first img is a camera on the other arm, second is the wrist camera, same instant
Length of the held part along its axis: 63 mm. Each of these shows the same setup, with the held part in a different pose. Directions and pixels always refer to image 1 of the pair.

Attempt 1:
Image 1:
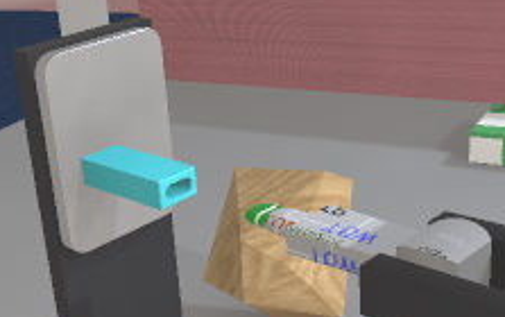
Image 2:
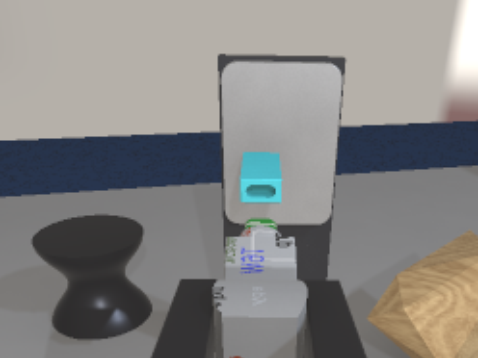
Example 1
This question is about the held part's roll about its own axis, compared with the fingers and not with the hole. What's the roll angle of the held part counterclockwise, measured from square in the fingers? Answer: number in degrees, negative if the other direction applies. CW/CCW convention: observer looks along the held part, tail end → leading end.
0
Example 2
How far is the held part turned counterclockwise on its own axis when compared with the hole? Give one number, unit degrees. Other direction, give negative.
0
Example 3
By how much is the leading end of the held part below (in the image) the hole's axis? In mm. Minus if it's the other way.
0.0
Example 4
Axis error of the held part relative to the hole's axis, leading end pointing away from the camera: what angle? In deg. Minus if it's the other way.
0
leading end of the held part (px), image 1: (253, 211)

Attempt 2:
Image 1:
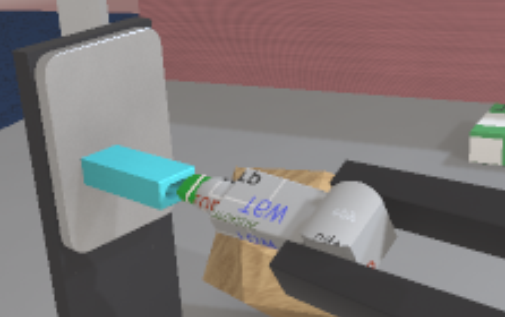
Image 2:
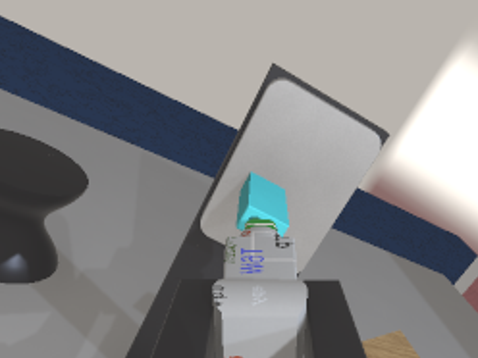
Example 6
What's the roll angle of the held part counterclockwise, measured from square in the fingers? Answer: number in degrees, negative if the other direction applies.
0
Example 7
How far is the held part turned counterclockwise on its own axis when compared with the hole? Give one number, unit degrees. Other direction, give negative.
28
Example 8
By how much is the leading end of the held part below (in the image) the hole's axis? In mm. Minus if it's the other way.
-1.2
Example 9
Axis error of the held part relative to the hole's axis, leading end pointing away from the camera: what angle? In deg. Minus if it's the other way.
0
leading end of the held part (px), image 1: (184, 185)

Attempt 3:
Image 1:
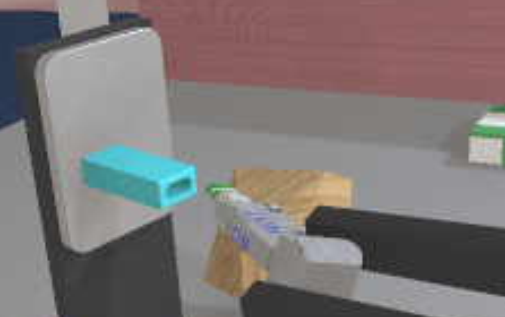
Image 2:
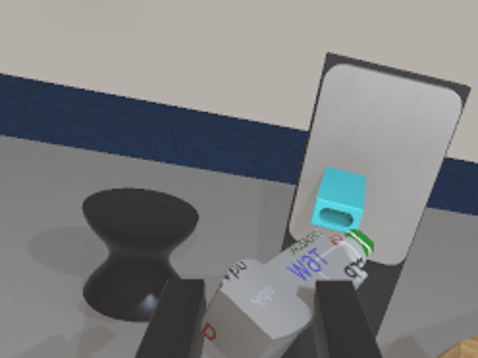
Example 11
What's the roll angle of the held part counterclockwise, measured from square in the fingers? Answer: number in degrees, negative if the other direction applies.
-29
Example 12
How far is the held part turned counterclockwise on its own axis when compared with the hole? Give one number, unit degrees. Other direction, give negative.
-18
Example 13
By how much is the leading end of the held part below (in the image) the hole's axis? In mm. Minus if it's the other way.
-3.2
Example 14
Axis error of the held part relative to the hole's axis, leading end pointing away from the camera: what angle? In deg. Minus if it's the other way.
19
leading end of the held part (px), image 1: (218, 188)

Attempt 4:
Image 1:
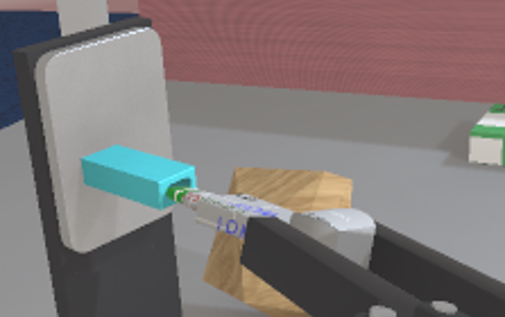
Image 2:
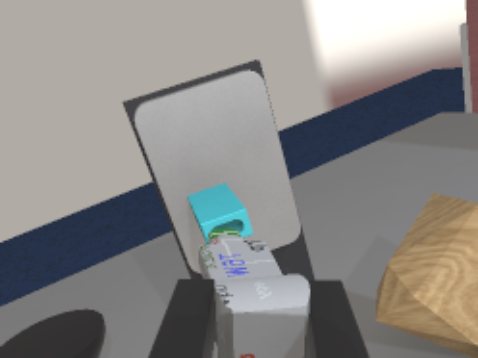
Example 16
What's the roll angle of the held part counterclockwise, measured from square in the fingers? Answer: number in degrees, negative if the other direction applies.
0
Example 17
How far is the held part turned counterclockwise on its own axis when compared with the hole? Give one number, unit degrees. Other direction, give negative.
-16
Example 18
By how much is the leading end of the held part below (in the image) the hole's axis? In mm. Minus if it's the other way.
1.2
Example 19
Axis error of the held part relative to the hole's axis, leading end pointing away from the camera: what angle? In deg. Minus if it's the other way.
1
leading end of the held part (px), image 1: (175, 191)
